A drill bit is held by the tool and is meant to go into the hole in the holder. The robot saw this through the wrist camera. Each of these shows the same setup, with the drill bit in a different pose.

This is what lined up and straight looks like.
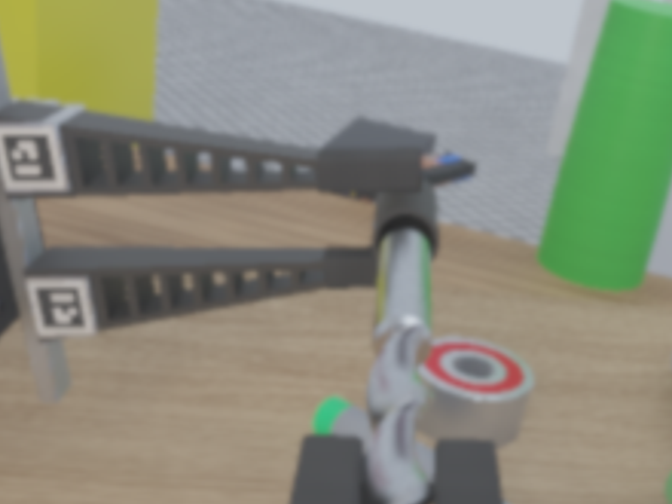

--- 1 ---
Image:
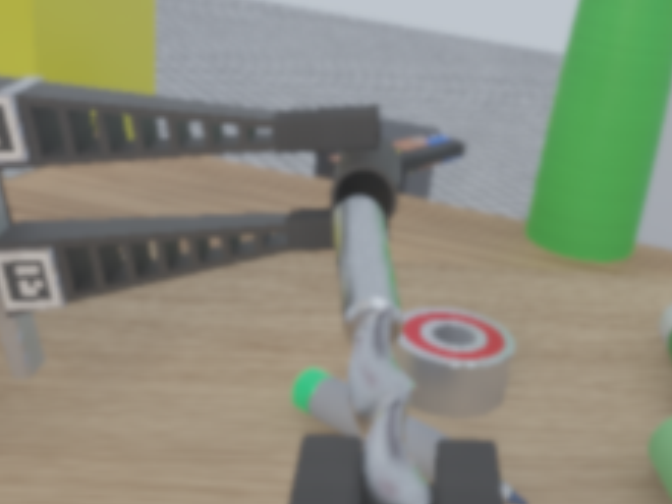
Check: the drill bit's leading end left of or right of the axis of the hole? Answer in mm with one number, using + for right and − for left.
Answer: -1
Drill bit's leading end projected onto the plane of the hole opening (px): (360, 204)
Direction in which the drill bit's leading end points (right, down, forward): [-0.10, -0.54, 0.83]

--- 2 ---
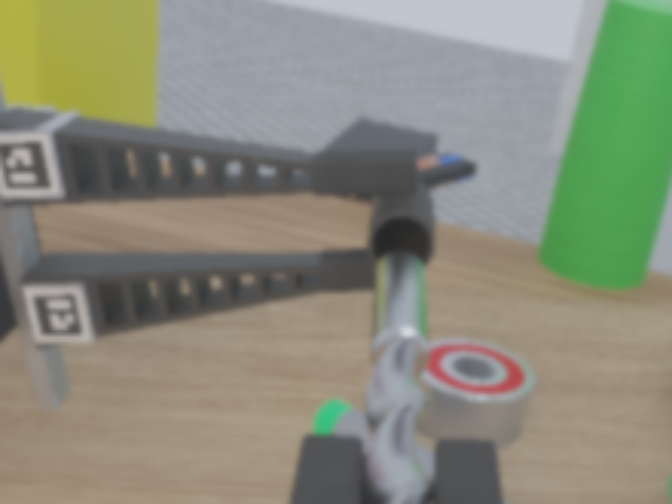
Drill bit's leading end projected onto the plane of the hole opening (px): (400, 264)
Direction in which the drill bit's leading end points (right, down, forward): [0.00, -0.42, 0.91]

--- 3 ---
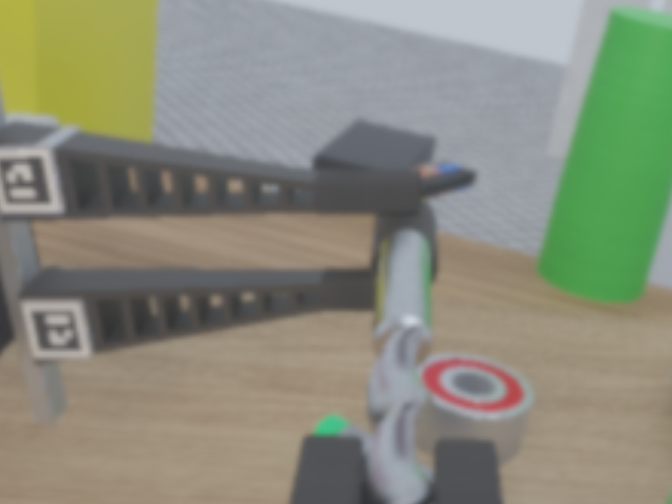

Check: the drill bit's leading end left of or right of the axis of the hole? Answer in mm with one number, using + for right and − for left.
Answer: 0
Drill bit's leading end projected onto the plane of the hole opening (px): (405, 249)
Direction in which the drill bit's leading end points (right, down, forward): [0.01, -0.47, 0.88]

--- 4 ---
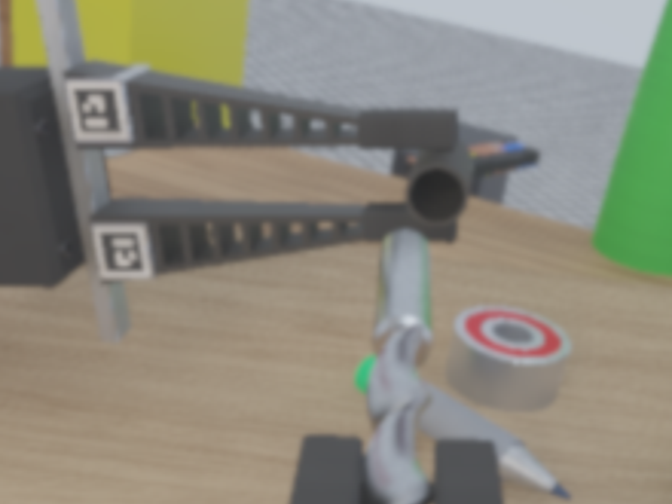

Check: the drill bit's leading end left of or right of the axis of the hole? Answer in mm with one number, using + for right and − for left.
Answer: -4
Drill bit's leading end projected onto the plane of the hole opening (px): (416, 215)
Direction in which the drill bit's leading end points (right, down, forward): [0.01, -0.47, 0.88]

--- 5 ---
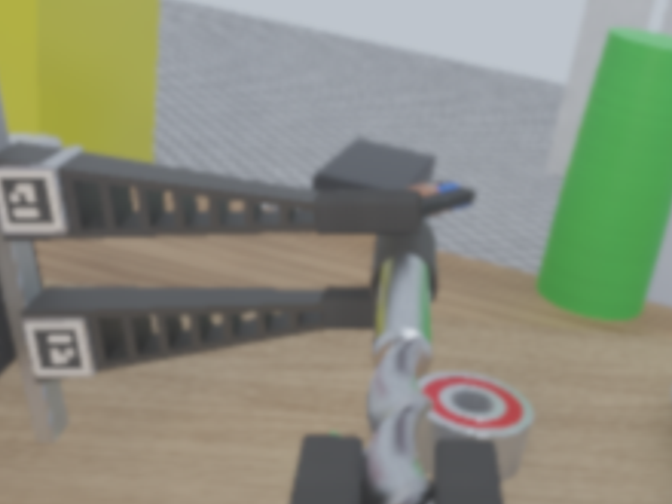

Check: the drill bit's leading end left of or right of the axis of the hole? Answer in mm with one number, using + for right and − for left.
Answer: 0
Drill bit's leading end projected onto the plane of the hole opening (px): (404, 274)
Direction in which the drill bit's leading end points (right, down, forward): [0.01, -0.42, 0.91]

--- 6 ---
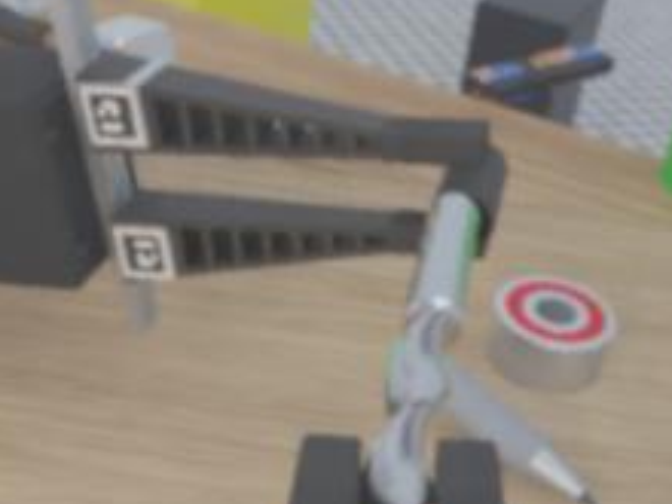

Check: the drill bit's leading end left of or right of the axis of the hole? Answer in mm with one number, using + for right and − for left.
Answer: -2
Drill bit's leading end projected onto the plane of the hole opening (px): (460, 194)
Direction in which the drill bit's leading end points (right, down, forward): [0.12, -0.55, 0.83]

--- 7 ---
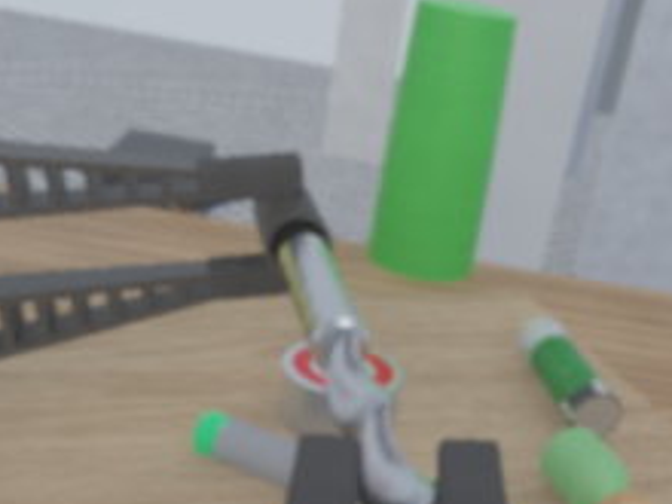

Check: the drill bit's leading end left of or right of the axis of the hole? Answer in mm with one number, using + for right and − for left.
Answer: 0
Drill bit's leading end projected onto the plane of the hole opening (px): (299, 244)
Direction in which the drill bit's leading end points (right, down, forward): [-0.22, -0.46, 0.86]
